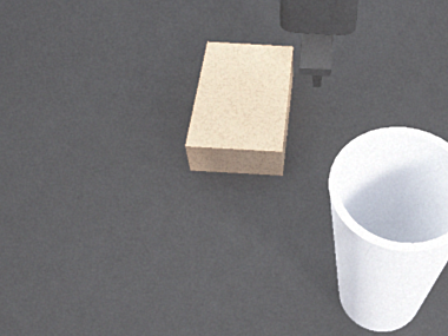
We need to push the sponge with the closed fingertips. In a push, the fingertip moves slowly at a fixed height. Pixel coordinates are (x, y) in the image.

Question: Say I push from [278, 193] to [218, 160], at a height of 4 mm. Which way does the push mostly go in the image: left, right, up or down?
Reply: left

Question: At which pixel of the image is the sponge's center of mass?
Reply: [243, 106]

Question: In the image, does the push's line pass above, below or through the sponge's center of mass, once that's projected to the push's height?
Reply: Below it

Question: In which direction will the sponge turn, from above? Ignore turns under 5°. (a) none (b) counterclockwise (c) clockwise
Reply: c
